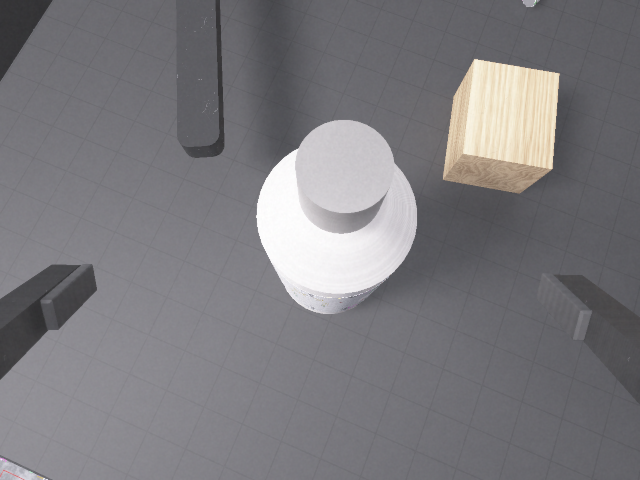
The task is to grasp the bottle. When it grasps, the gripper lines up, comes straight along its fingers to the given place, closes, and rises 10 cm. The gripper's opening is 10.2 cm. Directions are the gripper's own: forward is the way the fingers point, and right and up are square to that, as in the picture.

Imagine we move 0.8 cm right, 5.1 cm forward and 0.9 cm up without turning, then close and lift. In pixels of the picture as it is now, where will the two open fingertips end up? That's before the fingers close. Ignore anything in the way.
(188, 183) and (498, 189)

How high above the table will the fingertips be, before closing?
13.6 cm

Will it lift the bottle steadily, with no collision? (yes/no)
yes
